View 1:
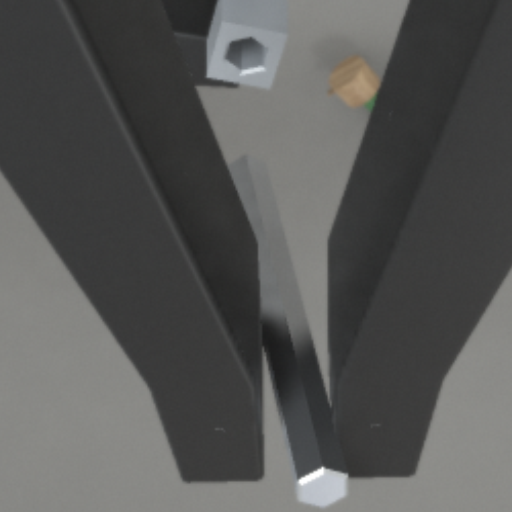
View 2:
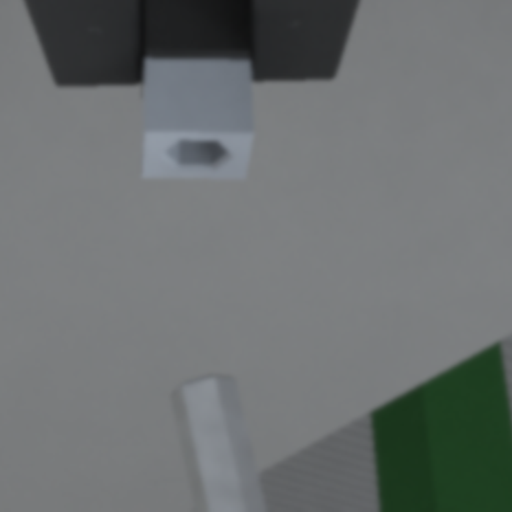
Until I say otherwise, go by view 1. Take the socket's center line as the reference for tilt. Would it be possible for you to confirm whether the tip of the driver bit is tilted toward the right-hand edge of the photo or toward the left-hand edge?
It is tilted toward the left-hand edge.

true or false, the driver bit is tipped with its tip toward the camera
false

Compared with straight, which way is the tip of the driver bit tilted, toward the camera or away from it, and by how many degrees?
Away from the camera, 10.6°

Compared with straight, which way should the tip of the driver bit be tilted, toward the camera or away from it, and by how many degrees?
Toward the camera, 10.6°

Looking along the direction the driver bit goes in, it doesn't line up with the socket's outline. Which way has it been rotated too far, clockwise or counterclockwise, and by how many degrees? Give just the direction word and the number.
counterclockwise 13.9

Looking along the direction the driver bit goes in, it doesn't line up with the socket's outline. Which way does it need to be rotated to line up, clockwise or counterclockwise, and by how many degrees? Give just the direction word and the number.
clockwise 13.9
